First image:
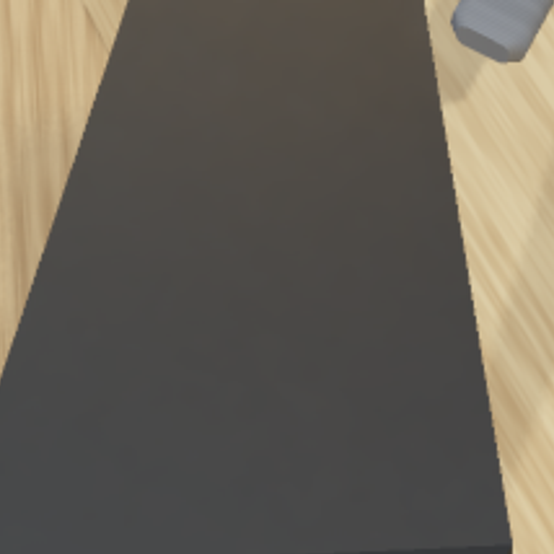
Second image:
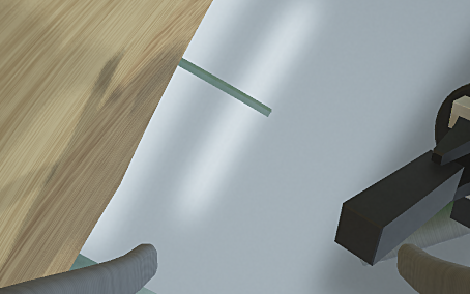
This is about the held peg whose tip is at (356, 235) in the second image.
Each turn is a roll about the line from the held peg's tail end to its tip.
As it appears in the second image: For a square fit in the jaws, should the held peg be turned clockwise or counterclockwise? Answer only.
Counterclockwise
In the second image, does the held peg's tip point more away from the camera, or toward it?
Toward
